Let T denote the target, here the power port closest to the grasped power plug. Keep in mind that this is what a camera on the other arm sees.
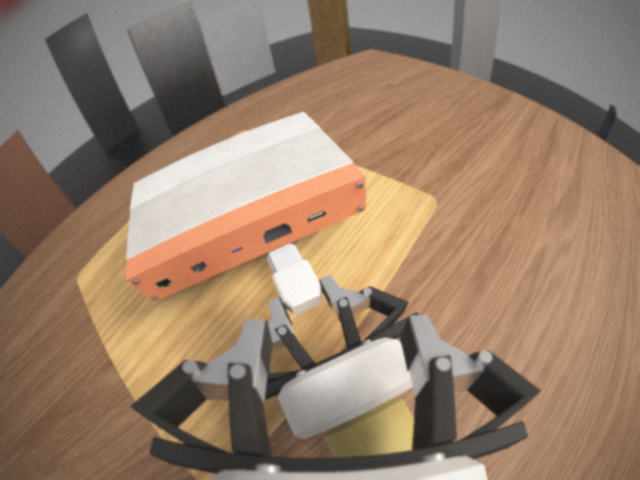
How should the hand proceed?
Tilt the grasped power plug's back end 3° towards the camera, pivoting on its tip. Move the grasped power plug 3.1 mm right and 3.5 mm away from the camera. Then push it straight in.
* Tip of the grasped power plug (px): (281, 253)
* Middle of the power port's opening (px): (277, 232)
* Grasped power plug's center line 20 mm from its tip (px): (292, 276)
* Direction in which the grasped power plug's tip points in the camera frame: [-0.43, -0.71, 0.56]
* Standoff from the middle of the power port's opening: 21.5 mm
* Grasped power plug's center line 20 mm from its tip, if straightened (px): (291, 275)
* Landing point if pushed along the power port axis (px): (271, 231)
